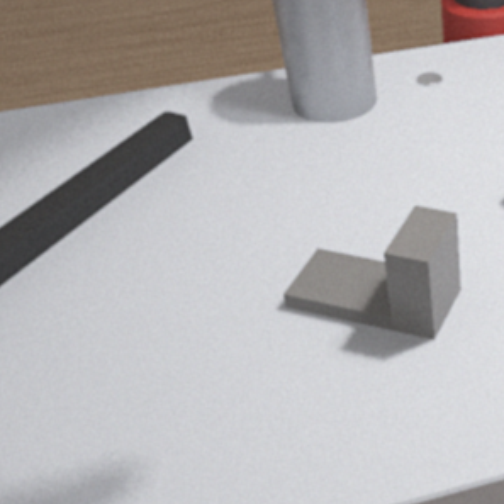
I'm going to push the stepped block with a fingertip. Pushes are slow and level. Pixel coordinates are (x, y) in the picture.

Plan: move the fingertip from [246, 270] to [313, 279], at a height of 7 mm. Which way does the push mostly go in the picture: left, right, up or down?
right

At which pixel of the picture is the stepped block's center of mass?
[400, 277]

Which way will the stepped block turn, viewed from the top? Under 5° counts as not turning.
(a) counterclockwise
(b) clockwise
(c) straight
c
